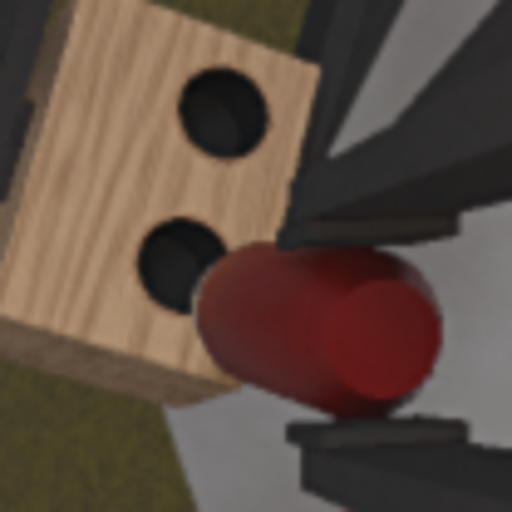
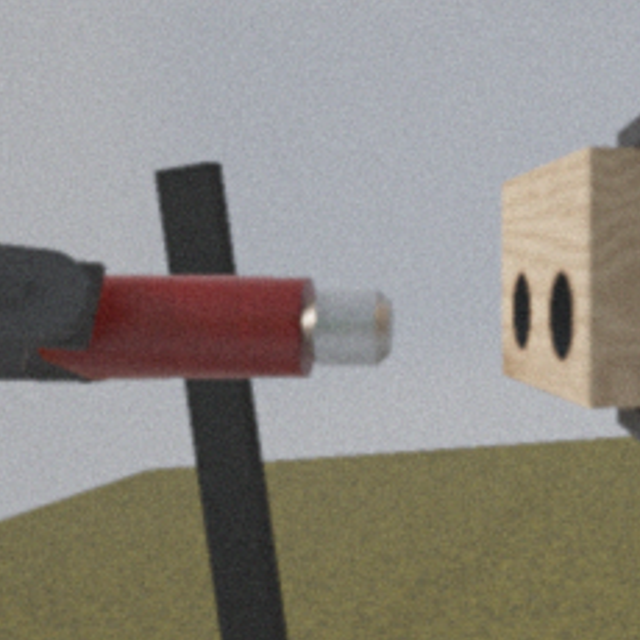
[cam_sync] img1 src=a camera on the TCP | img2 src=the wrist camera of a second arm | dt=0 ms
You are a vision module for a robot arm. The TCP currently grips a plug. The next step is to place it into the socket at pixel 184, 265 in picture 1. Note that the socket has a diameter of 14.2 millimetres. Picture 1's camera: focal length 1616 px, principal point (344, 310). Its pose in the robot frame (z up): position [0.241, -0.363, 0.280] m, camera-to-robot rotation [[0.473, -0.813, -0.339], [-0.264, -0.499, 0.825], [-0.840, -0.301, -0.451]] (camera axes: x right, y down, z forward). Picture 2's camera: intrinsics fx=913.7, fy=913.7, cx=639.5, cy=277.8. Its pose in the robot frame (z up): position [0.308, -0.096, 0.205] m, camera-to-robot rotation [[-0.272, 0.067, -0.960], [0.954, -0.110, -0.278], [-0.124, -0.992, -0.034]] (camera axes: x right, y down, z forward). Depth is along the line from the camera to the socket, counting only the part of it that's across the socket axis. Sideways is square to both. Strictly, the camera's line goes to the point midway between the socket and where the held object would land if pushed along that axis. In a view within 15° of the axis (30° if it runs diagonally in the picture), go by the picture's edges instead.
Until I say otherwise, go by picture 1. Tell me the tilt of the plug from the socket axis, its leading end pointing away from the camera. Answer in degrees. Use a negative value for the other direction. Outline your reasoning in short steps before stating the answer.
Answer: Leading end at (238, 307)
50 mm back along its center line: (366, 335)
If it were straight, that would be at (399, 233)
The difference has a component of 71.5 px towards the camera
At about 8.85 px/mm, that's 71.5 / 8.85 = 8.1 mm
Its tail end leans asin(8.1 / 50) = 9° that way, so its leading end points away from the camera
Answer: 9
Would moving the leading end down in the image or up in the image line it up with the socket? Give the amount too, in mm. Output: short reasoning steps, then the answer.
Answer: Leading end at (238, 307), socket at (184, 265)
Gap along the axis ≈ 21.8 mm
Pushed straight in, it lands at (188, 330)
Its miss has a component of 58.7 px down in the image
Scale that way ≈ 7.01 px/mm
Offset = 58.7 / 7.01 = 8.4 mm
Answer: 8.4 mm up
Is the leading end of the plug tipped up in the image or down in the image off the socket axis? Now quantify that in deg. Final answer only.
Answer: 9° up
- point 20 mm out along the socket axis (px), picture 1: (229, 239)
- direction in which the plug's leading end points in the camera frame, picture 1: [-0.32, -0.06, 0.95]
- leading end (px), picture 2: (390, 327)
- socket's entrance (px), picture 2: (521, 311)
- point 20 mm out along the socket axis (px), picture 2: (407, 312)
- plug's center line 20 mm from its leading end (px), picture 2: (273, 327)
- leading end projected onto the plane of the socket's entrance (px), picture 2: (509, 325)
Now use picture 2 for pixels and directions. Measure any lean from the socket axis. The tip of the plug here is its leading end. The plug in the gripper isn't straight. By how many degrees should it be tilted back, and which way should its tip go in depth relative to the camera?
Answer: 13°, tip away from the camera
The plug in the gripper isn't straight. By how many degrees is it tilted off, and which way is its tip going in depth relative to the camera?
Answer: 13°, tip toward the camera
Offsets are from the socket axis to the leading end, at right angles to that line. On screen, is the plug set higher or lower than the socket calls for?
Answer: lower
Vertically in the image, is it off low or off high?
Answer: Low
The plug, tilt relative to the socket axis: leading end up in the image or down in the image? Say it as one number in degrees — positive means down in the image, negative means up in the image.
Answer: 1
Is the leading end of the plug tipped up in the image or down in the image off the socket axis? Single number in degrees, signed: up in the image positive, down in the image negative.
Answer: -1
